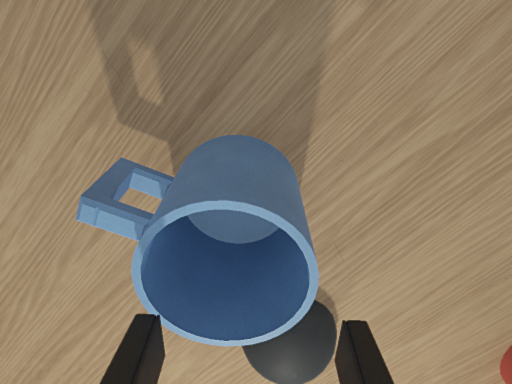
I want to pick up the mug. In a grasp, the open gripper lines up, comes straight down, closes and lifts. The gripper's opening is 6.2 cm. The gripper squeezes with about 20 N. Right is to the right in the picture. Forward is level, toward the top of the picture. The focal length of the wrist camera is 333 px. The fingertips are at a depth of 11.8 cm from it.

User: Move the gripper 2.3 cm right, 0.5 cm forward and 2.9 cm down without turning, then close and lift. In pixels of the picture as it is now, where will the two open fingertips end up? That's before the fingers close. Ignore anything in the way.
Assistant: (232, 271) and (378, 276)

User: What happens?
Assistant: It's held firmly, and lifts cleanly.

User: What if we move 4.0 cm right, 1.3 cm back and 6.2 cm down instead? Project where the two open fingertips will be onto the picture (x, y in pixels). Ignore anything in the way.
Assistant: (270, 257) and (385, 260)

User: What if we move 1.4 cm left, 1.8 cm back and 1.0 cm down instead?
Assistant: (140, 343) and (292, 348)

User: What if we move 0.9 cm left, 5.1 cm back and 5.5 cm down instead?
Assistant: (183, 317) and (291, 321)

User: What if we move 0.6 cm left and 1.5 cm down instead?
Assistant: (158, 304) and (315, 309)
